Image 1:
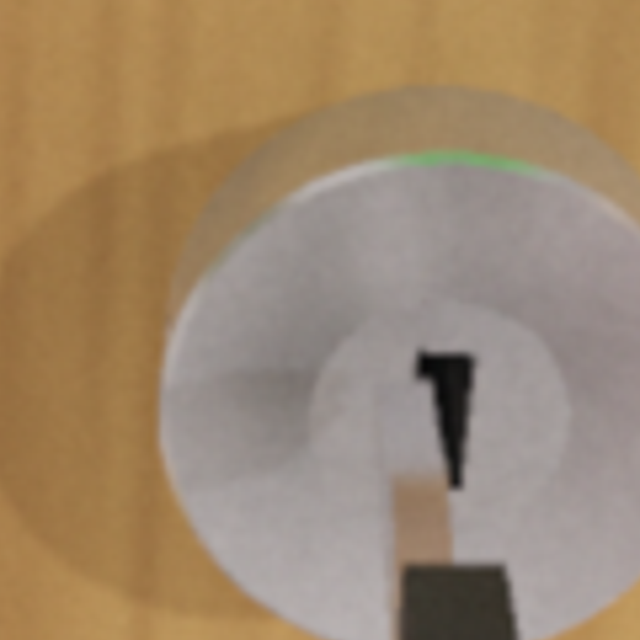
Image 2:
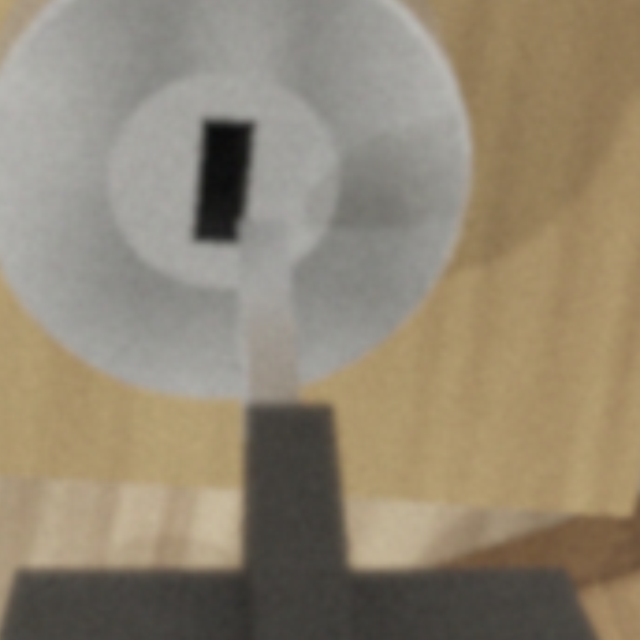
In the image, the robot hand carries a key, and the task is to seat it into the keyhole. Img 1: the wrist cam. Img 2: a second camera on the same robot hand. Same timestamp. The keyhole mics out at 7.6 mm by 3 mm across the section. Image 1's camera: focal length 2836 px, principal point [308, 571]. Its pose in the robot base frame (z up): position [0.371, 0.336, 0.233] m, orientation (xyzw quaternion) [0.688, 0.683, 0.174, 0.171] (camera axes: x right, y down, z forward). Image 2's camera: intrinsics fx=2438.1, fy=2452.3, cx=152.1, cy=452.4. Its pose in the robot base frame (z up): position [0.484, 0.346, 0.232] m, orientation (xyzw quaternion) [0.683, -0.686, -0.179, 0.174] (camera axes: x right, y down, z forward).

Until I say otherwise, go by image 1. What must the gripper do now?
Roll the key 4° clockwise, as seen from its rear end. Move the key 1.7 mm to the right and 3.0 mm further from the camera. Then push it straight in.
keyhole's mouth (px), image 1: [439, 421]
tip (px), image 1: [401, 400]
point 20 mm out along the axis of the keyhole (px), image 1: [460, 617]
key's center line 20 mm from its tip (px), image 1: [422, 597]
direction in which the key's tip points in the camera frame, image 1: [-0.02, -0.47, 0.88]
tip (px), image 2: [260, 255]
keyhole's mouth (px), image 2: [223, 182]
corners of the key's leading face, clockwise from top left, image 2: [239, 237], [283, 237], [282, 272], [238, 272]
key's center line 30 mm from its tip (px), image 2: [276, 538]
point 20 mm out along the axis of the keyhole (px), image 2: [231, 340]
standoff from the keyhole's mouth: 3.6 mm
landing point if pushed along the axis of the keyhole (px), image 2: [258, 228]
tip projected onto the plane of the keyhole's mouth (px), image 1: [399, 369]
